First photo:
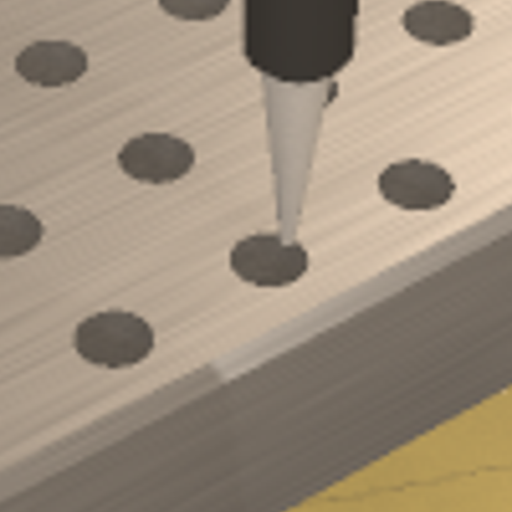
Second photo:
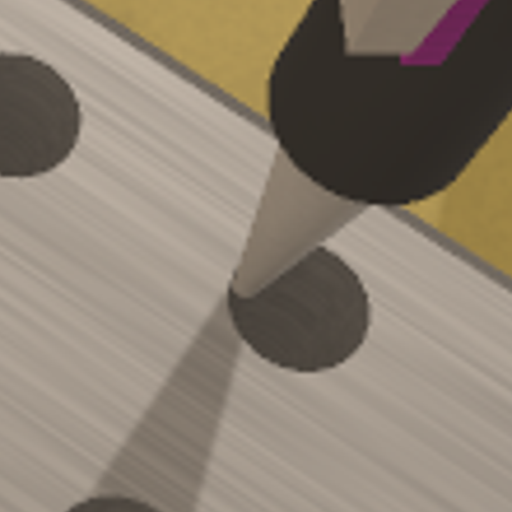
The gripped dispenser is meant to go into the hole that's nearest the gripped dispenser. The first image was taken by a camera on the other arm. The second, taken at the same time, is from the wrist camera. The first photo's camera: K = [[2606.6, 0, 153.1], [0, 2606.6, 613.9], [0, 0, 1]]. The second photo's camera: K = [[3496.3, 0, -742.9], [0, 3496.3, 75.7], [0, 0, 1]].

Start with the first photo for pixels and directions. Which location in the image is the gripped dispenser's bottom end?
(287,241)

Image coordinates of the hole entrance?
(269,259)

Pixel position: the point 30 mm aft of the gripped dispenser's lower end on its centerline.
(300,6)

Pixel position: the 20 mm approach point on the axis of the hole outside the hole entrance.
(276,107)

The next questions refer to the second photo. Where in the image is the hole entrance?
(298,305)

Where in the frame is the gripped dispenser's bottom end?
(245,285)

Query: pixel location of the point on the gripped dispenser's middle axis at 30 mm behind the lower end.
(399,71)

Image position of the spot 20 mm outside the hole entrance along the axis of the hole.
(401,171)

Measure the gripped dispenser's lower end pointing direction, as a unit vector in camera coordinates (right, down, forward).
[0.00, 0.41, 0.91]

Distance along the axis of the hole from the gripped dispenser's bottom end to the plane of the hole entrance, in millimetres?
0.2 mm

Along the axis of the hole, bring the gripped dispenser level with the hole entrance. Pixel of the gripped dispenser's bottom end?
(244,286)

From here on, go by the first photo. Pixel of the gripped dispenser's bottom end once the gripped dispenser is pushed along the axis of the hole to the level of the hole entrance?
(287,242)

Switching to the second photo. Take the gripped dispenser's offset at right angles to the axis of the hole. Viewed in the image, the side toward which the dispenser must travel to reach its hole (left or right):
Right

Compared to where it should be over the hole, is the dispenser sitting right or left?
left

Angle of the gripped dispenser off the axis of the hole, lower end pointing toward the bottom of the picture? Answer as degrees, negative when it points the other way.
0

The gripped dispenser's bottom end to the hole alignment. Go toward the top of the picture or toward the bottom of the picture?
down

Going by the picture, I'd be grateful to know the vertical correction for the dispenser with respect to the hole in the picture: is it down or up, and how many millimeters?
Down, 1.2 mm

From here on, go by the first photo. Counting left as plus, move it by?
1.8 mm
